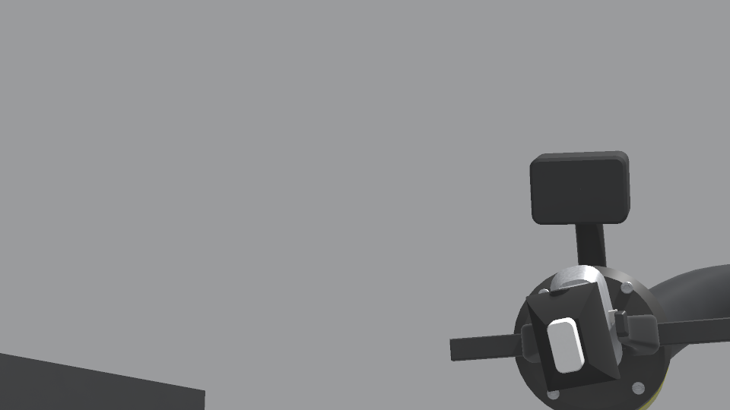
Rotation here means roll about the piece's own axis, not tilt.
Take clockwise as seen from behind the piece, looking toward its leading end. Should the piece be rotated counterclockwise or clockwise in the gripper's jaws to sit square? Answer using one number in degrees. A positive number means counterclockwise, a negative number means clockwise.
+7
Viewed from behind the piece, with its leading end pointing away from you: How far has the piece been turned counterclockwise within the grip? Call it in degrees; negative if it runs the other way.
-7
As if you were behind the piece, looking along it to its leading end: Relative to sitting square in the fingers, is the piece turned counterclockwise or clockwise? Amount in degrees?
clockwise, 7 degrees
